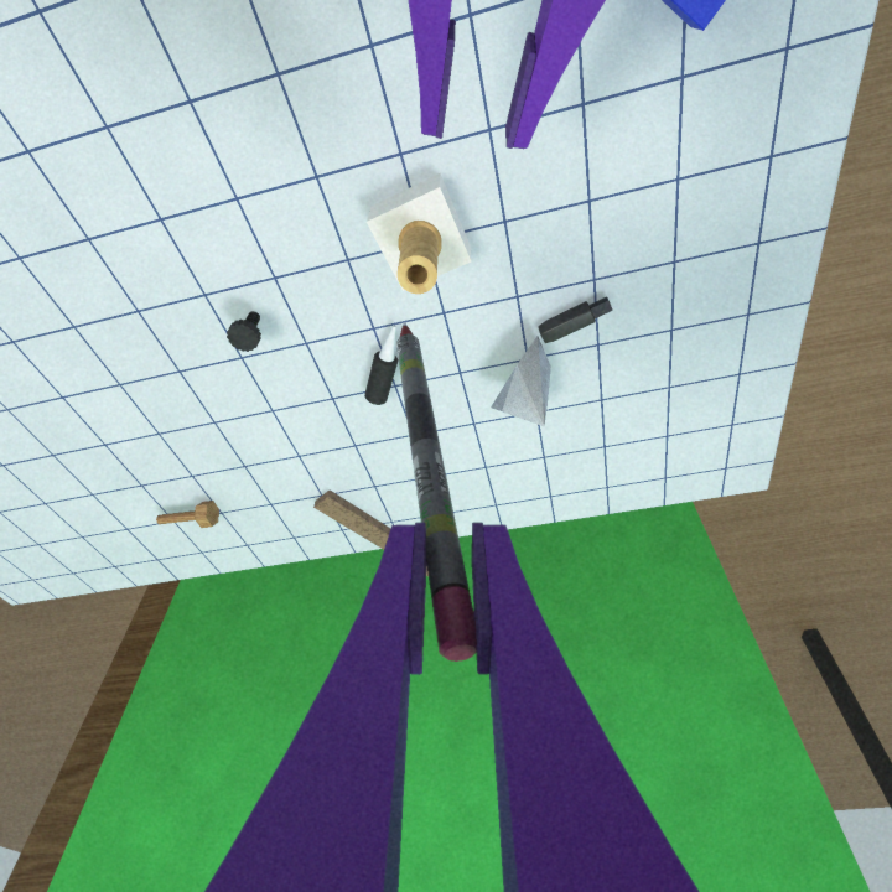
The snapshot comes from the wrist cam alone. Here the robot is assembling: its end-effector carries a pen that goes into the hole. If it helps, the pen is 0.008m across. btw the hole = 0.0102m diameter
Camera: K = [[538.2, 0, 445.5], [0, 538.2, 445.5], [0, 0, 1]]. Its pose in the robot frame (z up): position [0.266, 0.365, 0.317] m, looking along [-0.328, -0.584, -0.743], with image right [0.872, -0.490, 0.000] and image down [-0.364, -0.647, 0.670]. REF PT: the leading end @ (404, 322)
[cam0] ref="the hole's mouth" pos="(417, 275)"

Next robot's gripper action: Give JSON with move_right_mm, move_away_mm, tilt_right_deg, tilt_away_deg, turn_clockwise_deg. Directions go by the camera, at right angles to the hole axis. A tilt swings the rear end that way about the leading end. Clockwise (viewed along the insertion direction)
{"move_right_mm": 3.3, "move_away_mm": 14.9, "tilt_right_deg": -8, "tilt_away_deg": 2, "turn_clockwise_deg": 0}
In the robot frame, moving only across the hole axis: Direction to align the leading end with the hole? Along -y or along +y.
-y
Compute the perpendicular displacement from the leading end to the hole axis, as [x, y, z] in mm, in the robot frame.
[-6.4, -13.9, 0.0]
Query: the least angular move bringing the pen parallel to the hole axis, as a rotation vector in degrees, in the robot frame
[-3, -7, 0]
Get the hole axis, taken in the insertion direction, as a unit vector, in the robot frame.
[0.00, 0.00, -1.00]
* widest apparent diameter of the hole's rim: 21 px
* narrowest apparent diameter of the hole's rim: 20 px
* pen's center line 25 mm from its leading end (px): (410, 359)
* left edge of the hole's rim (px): (406, 274)
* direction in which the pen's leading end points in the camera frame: [-0.14, -0.65, 0.74]
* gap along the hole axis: 74 mm
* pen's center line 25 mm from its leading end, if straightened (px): (400, 360)
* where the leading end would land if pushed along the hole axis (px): (413, 244)
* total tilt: 8°
